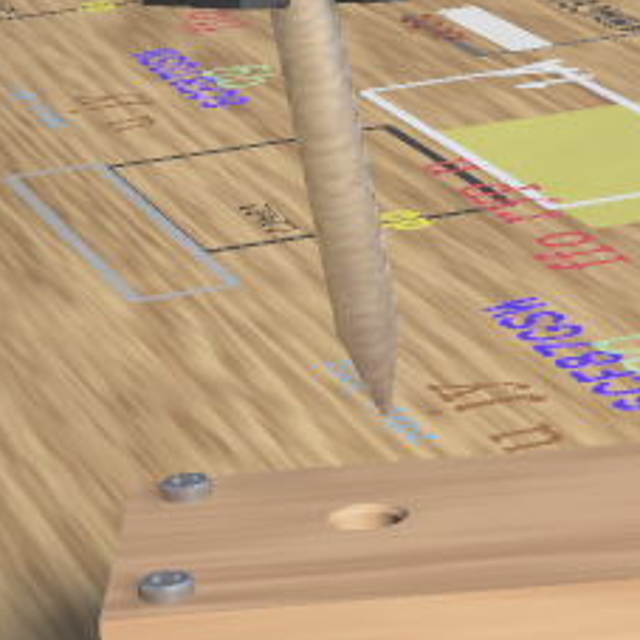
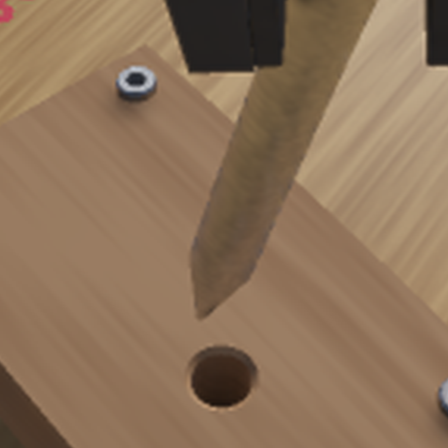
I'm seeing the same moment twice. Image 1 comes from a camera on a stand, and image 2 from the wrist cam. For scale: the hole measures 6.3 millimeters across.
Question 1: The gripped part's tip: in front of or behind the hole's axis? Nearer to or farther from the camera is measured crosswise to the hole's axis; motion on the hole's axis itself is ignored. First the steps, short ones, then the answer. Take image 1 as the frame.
Image 1: tip at [386, 413], hole at [367, 516]
Image 2: tip at [200, 316], hole at [221, 377]
Let g be the gap along the axis, d the offset away from image 1's camera, and s the offset to the right in image 1
s ≈ 2.5 mm
In image 1 it looks 9.1 mm out along the axis: 0.95 g + 0.31 d = 9.1
In image 2 it looks 5.6 mm out along the axis: 0.49 g - 0.62 d + 0.61 s = 5.6
Solving: g = 9.3 mm, d = 0.8 mm
Final answer: Behind
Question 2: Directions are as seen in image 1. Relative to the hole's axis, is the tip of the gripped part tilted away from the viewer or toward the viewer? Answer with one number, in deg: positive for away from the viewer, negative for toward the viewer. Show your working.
If it were straight, the gripped part would be seen about 73° from end-on
It's seen about 64° from end-on
Its top leans 73 - 64 = 9° toward the viewer, so its tip points away from the viewer
Final answer: 9
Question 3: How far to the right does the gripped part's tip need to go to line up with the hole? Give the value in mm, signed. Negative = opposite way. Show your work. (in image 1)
Tip at [386, 413], hole at [367, 516]
Gap along the axis ≈ 9.3 mm
Pushed straight in, it lands at [394, 511]
Its miss has a component of 27.4 px to the right
Scale that way ≈ 10.89 px/mm
Offset = 27.4 / 10.89 = 2.5 mm
Final answer: -2.5
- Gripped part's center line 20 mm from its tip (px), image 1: [345, 215]
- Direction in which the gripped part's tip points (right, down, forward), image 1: [0.17, 0.92, 0.35]
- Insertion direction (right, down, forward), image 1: [0.08, 0.98, 0.19]
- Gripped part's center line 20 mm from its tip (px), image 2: [254, 179]
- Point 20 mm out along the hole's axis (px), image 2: [229, 262]
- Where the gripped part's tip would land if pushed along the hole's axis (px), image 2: [199, 366]
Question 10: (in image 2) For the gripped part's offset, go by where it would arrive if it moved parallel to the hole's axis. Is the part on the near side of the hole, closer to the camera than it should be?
No
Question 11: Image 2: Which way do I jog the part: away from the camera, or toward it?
toward
